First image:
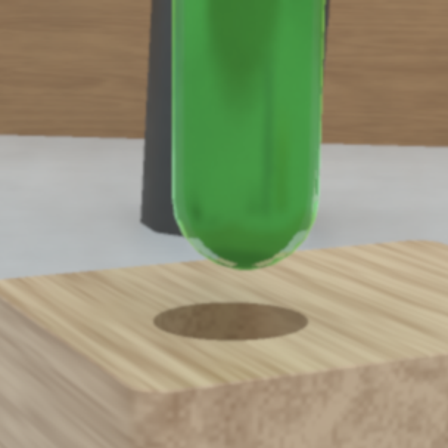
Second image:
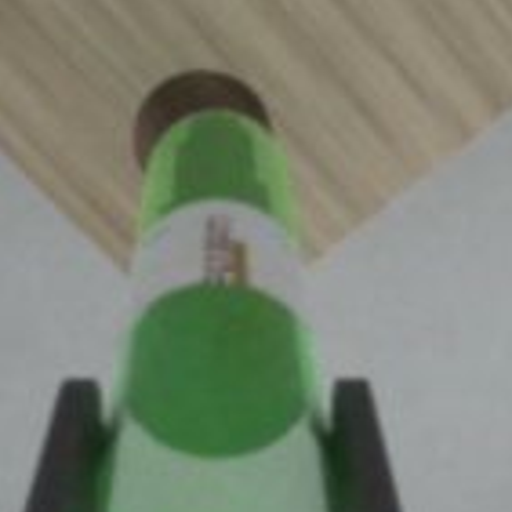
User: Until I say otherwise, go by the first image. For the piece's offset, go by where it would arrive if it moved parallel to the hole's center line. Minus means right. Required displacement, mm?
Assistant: 2 mm
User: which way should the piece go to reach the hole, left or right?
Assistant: left
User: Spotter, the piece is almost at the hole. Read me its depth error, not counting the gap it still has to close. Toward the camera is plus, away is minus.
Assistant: +1 mm
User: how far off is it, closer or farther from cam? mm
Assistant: closer, 1 mm
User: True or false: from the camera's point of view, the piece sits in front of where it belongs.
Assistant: True
